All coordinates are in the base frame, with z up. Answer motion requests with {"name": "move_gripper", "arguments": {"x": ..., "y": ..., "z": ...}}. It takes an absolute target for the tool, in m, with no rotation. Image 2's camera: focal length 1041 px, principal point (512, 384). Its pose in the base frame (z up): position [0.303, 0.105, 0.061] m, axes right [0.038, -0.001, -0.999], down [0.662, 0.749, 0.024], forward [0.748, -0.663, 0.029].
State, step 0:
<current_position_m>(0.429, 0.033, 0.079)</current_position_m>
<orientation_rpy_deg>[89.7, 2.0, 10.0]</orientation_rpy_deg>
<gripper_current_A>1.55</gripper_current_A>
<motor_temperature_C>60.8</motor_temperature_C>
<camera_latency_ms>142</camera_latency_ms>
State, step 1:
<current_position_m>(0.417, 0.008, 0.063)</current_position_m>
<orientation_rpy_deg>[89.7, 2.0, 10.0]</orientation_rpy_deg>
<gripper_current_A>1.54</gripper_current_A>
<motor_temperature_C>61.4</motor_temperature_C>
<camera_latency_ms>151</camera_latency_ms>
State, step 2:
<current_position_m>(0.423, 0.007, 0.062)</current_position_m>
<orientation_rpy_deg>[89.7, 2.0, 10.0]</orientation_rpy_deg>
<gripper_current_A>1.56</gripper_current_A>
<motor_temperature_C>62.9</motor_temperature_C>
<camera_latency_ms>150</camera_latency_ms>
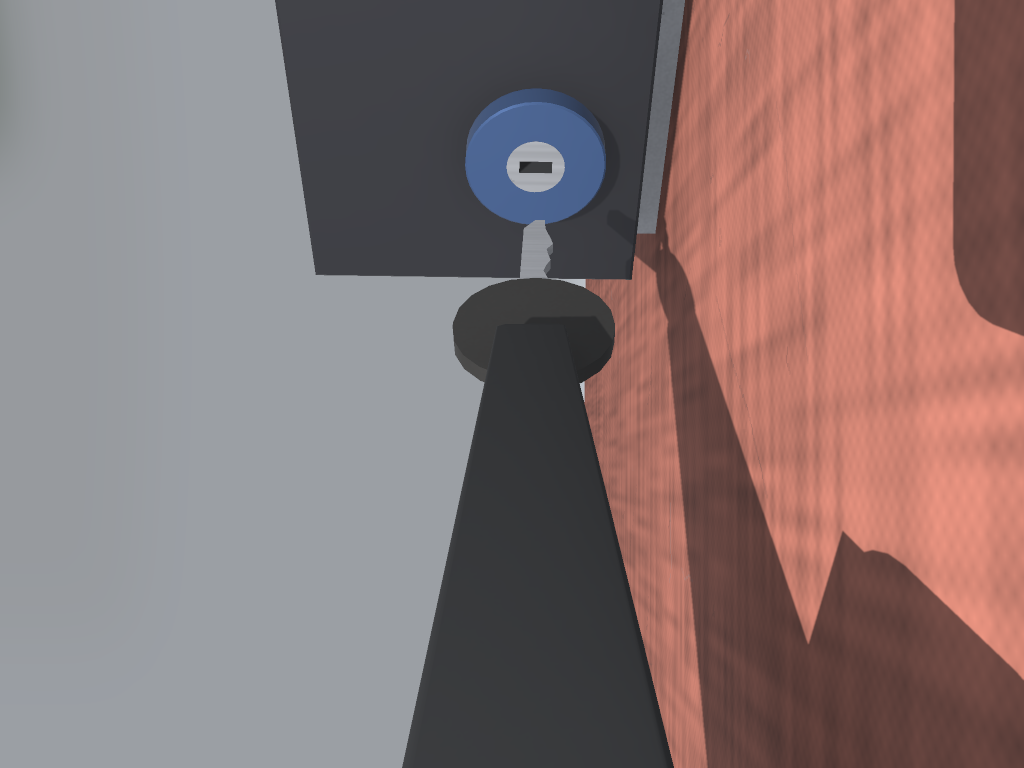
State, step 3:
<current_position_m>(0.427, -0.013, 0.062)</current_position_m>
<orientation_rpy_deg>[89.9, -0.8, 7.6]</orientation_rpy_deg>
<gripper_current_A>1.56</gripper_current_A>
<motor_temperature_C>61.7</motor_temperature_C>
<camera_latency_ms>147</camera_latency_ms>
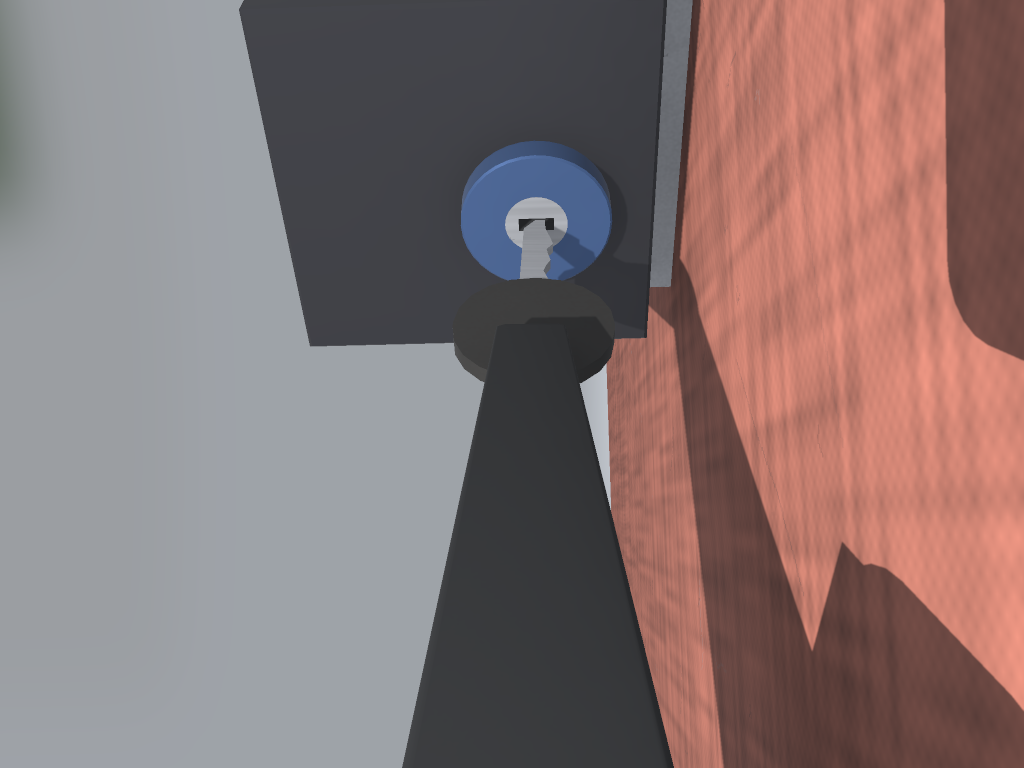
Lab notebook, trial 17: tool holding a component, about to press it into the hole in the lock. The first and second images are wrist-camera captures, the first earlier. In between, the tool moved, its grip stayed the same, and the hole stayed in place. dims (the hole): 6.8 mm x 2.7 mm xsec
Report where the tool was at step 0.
(0.429, 0.033, 0.079)
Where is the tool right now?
(0.427, -0.013, 0.062)
